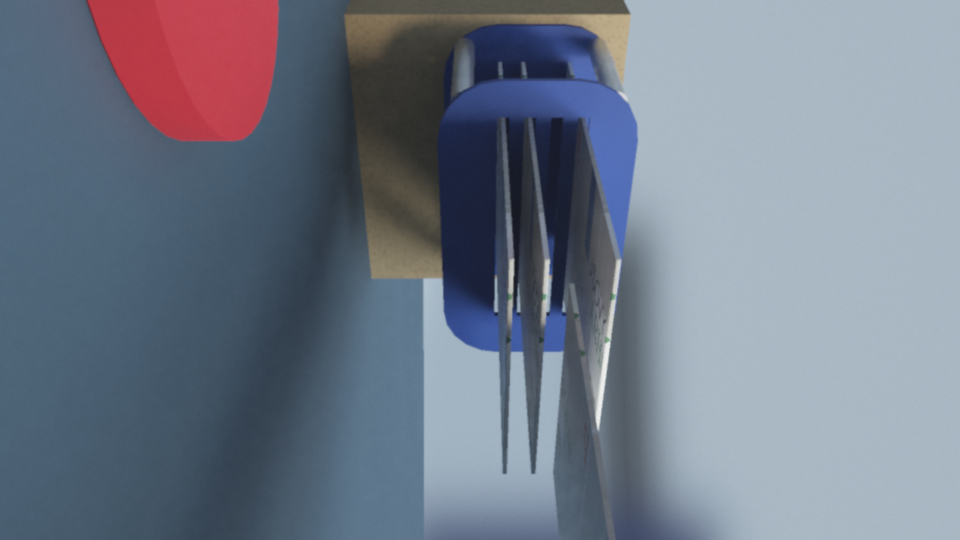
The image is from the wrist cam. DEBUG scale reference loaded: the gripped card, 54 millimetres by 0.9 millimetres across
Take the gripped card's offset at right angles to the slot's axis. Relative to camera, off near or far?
Far
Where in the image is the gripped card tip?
(562, 386)
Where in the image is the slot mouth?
(550, 225)
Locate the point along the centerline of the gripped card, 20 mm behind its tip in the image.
(571, 463)
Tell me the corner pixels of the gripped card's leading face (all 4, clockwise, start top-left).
(568, 288), (573, 288), (557, 467), (553, 467)
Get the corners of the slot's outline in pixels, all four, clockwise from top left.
(551, 117), (563, 117), (549, 315), (539, 315)
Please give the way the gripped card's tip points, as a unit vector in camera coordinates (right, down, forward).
[0.00, -0.59, 0.81]
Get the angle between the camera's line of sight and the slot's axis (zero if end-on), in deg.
33
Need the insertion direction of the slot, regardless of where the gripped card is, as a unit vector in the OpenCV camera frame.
[0.00, -0.59, 0.81]
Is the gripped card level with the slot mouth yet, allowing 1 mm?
no
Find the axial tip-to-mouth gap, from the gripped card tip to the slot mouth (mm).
40
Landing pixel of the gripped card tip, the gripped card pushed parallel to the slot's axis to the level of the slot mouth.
(548, 272)
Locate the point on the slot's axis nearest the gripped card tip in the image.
(565, 335)
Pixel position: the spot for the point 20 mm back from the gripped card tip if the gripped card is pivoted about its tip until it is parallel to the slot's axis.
(571, 463)
